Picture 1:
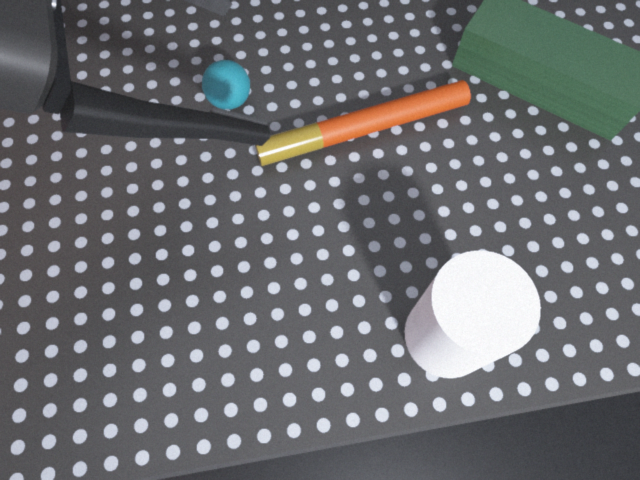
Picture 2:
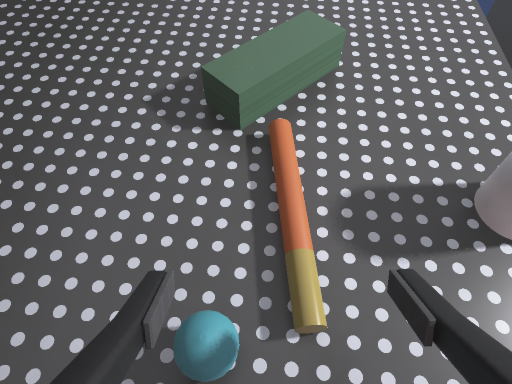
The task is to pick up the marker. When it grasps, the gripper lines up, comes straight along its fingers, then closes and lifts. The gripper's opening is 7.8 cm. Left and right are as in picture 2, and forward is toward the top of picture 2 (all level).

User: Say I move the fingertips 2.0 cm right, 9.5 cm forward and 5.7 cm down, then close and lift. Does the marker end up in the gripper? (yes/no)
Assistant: yes

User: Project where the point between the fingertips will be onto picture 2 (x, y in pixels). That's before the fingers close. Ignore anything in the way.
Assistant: (300, 173)

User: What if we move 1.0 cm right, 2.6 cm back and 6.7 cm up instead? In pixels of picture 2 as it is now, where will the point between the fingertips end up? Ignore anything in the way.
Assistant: (367, 285)

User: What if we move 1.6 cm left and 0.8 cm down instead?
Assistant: (238, 288)

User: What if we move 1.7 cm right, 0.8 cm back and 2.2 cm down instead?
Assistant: (319, 319)

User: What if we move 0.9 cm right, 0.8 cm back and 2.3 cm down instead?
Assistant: (301, 320)

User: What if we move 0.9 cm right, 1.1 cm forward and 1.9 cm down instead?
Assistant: (298, 271)

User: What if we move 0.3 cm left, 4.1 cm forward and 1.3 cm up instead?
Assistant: (272, 171)

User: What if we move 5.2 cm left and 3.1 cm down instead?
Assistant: (157, 306)
